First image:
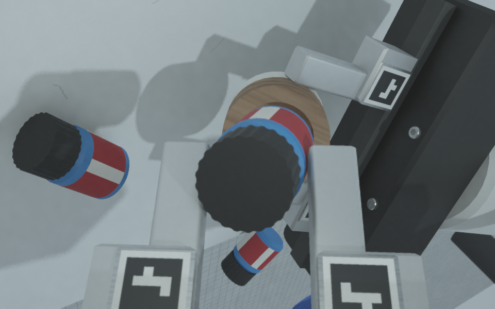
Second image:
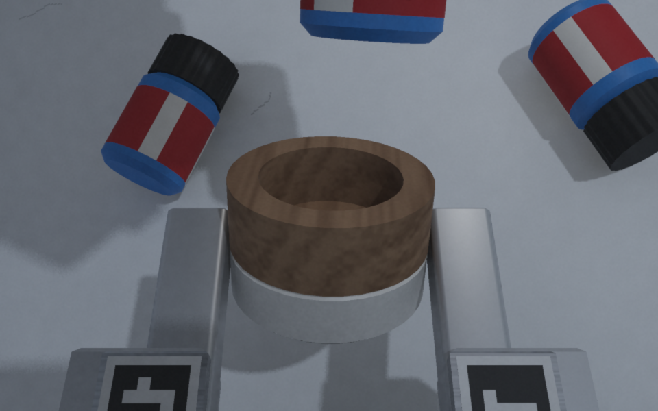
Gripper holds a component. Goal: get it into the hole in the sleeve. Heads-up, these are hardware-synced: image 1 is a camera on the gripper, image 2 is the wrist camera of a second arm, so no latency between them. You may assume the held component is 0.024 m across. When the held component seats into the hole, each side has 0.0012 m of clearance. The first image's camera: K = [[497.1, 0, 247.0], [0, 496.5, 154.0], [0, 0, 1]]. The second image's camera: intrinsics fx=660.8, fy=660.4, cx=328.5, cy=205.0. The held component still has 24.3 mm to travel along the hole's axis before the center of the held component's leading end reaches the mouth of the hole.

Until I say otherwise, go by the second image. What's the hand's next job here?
Tilt the component's tail end 11.7 degrees to the near side, pivoting on its leading end. Shift the component 5.7 mm left and 3.4 mm to the near side. Then guide it straight in.
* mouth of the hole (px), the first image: [275, 138]
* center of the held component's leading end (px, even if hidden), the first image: [274, 144]
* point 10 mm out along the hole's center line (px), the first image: [275, 148]
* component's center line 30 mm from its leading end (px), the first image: [252, 173]
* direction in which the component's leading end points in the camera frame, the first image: [0.22, -0.25, 0.94]
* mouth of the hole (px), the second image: [331, 175]
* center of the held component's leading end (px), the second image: [369, 39]
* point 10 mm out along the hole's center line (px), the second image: [332, 124]
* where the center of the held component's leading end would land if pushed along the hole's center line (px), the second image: [362, 169]
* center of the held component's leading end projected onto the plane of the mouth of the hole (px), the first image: [274, 120]
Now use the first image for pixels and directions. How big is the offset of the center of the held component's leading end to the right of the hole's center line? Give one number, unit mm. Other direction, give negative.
-0.5
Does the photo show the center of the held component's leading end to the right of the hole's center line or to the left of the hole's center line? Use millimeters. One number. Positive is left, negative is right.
0.5
